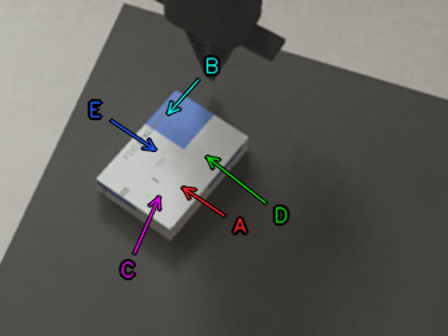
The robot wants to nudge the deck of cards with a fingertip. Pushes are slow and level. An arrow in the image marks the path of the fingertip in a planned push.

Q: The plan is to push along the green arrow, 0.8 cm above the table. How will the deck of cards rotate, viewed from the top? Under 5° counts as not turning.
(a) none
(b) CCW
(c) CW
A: b

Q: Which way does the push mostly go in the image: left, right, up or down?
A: left

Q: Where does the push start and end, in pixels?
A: From (265, 203) to (207, 157)
